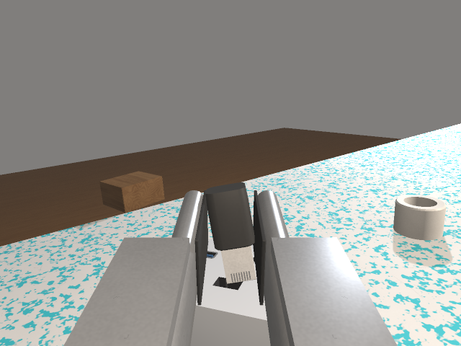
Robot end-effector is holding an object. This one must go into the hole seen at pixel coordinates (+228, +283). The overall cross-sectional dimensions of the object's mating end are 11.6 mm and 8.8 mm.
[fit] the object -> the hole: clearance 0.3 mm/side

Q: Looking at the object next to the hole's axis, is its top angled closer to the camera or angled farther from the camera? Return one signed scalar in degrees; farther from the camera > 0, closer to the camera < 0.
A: 6
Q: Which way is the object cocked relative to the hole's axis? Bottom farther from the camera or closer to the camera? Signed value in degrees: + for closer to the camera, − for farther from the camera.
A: 6
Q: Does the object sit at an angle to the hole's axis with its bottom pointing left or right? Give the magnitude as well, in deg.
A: 7 degrees right
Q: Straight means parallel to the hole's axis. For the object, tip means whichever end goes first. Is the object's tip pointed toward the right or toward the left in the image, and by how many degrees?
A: Toward the right, 7°
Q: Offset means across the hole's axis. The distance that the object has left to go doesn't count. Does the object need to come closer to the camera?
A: No.
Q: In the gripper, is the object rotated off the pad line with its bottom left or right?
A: right
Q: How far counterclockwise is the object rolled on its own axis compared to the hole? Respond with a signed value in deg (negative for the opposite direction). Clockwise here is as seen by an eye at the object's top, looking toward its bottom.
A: 21
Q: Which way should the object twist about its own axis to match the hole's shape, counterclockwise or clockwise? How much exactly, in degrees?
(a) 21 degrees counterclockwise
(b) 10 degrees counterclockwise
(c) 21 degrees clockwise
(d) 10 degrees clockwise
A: c
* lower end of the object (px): (241, 277)
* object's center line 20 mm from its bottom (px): (233, 230)
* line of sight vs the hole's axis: 57 degrees
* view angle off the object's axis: 63 degrees
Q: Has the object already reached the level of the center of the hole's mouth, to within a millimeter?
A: no
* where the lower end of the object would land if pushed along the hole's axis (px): (243, 303)
